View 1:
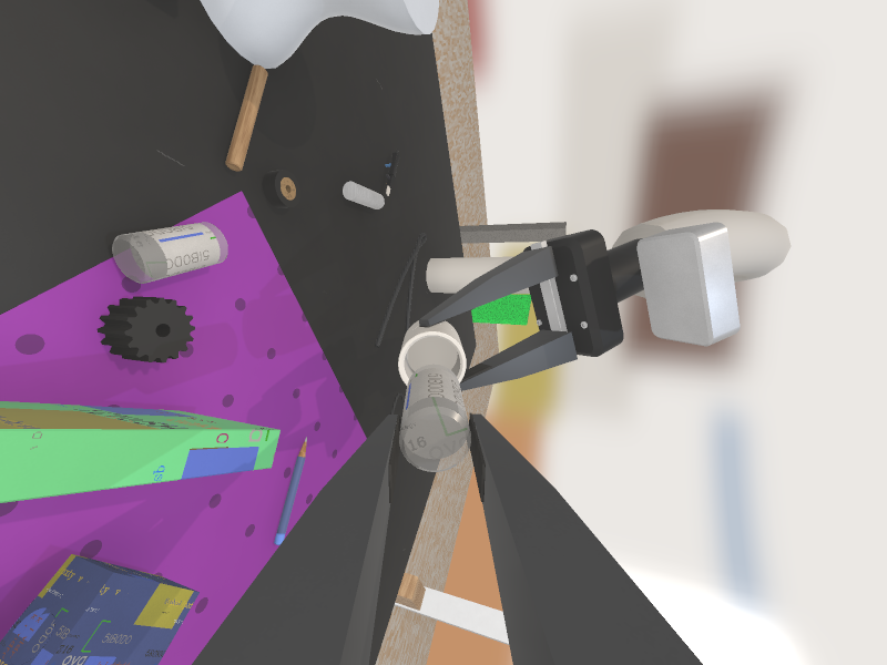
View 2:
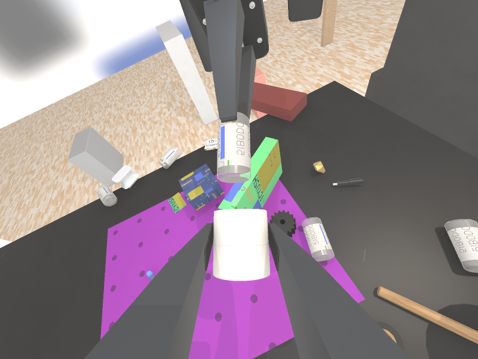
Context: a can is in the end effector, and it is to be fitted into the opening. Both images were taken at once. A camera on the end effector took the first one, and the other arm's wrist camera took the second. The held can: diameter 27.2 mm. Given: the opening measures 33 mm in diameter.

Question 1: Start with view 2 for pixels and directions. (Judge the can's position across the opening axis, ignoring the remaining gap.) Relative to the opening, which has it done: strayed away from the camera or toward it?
away
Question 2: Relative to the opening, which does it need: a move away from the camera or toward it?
toward
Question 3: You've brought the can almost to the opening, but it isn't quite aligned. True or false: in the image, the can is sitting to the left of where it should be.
True
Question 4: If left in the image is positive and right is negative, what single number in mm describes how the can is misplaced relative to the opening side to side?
+4 mm
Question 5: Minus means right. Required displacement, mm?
-4 mm
